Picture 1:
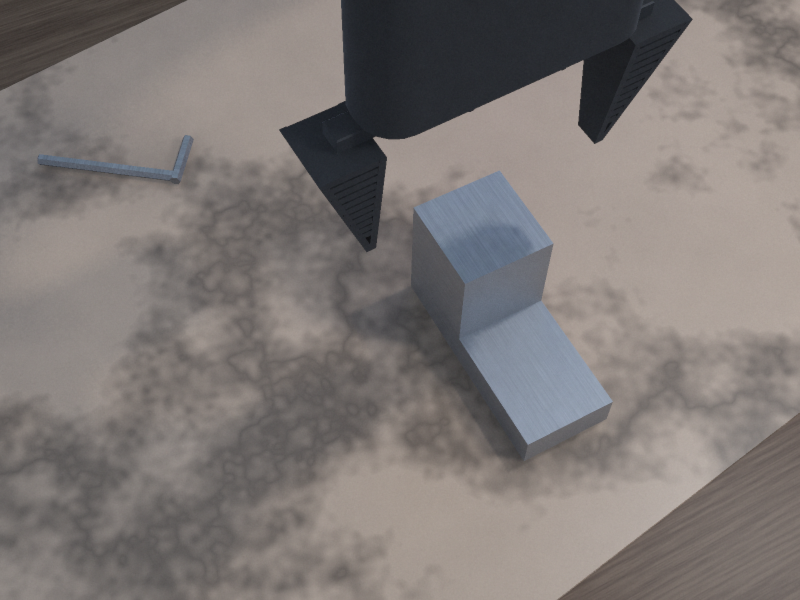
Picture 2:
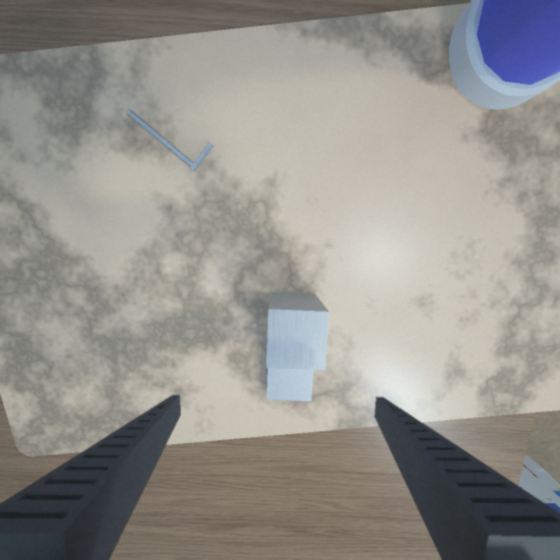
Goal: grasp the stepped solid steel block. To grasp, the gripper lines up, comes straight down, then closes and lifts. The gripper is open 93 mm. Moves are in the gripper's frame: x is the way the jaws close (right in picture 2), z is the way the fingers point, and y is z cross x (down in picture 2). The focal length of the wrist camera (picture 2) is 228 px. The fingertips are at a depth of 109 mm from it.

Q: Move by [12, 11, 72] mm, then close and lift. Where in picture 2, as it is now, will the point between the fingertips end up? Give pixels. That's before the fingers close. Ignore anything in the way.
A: [293, 356]

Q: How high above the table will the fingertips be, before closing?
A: 36 mm

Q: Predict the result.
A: It's held firmly, and lifts cleanly.

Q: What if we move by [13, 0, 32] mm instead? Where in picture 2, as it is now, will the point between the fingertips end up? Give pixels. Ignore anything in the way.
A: [299, 370]

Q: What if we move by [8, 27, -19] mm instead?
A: [296, 496]

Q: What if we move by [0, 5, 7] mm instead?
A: [277, 405]

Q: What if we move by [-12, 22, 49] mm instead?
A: [261, 385]

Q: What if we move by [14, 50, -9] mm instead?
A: [307, 516]

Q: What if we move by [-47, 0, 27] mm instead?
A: [199, 373]

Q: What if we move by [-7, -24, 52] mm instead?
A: [269, 321]

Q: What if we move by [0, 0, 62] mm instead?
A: [278, 348]
